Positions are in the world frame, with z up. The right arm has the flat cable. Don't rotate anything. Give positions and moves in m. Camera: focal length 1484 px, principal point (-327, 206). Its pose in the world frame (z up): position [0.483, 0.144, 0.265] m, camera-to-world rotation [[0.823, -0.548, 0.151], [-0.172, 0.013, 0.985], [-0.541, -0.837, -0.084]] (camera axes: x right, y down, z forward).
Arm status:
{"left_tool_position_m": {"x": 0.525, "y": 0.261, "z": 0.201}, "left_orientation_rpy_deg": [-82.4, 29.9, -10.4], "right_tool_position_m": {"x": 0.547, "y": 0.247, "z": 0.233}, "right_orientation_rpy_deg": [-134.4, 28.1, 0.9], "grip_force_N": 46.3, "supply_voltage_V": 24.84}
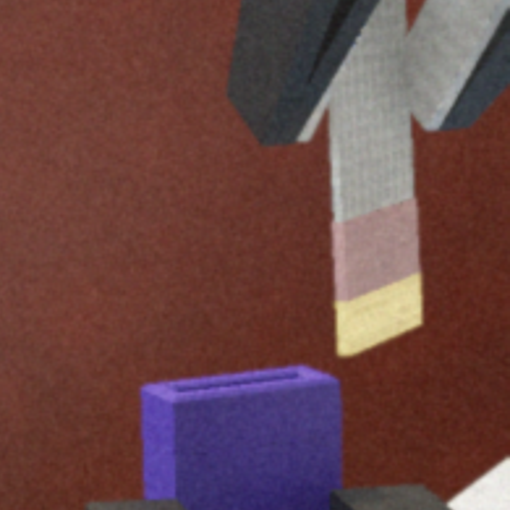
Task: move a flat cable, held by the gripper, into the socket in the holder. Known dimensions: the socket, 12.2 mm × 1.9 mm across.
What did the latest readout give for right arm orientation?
[-134.4, 28.1, 0.9]

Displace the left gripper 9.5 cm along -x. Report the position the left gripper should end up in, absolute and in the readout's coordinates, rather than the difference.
{"x": 0.430, "y": 0.261, "z": 0.201}
